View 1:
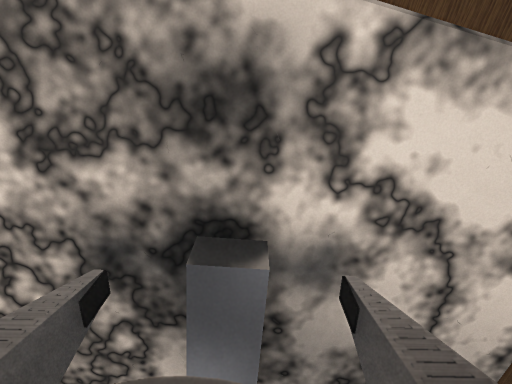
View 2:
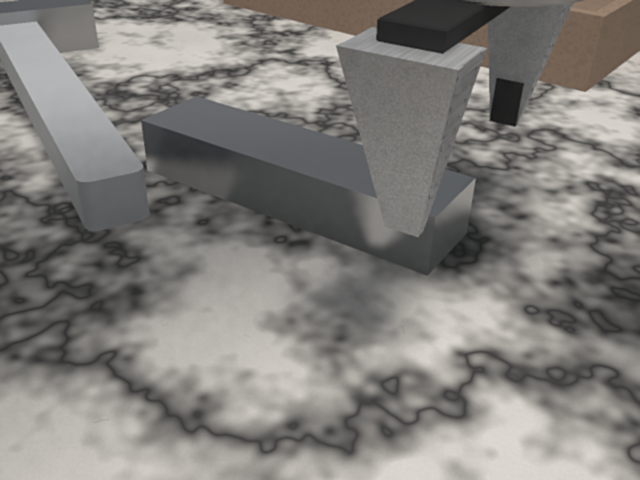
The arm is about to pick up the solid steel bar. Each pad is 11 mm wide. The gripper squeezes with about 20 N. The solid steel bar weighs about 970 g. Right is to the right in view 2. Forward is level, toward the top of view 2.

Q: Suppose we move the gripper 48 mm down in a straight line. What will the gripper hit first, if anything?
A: The table
